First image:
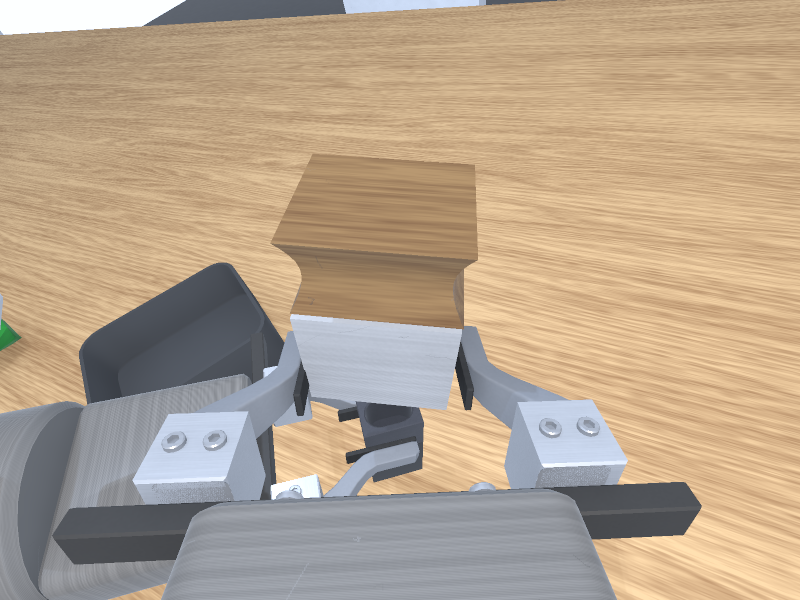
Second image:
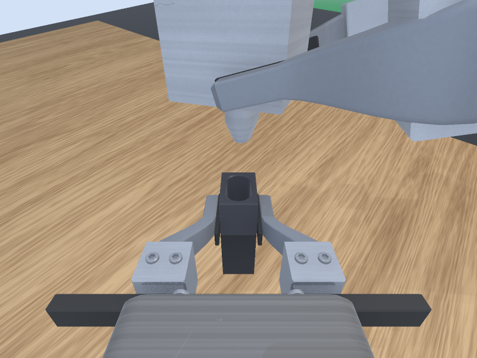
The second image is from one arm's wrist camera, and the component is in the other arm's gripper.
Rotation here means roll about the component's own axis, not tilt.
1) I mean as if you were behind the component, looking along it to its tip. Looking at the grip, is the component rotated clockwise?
Yes
